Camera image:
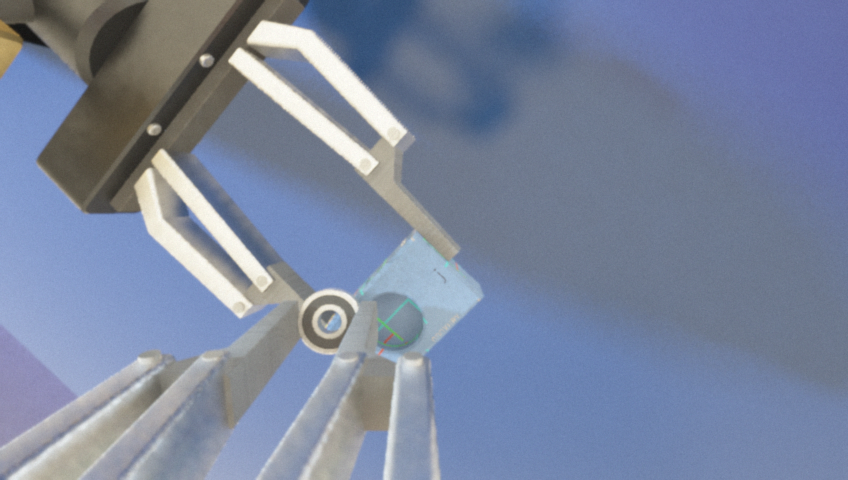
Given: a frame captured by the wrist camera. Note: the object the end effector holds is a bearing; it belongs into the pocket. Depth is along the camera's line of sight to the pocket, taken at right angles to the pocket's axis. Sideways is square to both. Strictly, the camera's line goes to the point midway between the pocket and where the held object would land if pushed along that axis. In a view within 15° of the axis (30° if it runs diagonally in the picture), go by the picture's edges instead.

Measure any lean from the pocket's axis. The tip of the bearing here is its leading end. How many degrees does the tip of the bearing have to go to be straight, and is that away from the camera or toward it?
14°, toward the camera
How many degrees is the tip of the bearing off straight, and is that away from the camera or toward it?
14°, away from the camera
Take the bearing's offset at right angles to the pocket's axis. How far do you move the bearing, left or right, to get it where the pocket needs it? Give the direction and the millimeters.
21 mm right
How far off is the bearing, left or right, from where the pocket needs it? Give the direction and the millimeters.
21 mm left
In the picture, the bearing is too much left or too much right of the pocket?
Too much left
